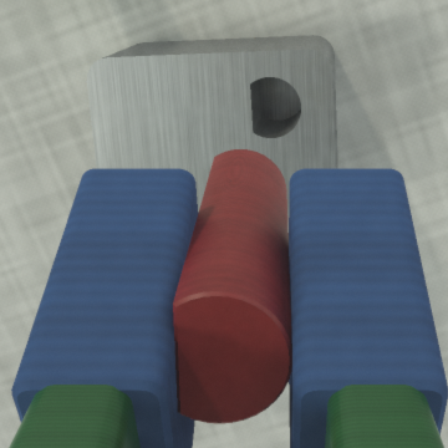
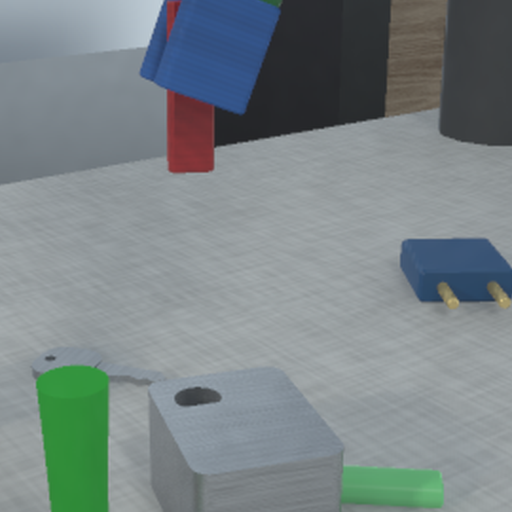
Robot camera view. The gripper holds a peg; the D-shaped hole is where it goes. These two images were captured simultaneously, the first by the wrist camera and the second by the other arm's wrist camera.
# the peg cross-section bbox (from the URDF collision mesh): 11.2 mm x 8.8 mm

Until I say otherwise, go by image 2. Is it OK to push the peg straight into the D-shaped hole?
No. Tilt the peg's back end 5° nearer to the camera, pivoting on its tip. Turn it 3° anticlockwise, as seen from its back end. Move the peg 1 mm to the right and 2 mm nearer to the camera. Then guide it straight in.
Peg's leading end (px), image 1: [241, 192]
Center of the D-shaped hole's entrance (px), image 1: [270, 107]
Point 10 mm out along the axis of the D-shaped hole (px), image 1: [265, 117]
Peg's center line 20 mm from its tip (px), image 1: [232, 257]
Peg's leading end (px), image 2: [190, 170]
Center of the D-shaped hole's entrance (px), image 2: [197, 398]
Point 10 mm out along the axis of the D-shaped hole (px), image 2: [197, 363]
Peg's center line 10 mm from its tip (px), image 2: [190, 128]
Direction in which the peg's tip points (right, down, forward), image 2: [0.00, 0.96, 0.27]
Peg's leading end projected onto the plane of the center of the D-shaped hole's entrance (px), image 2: [193, 394]
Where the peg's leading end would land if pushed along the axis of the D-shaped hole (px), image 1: [280, 104]
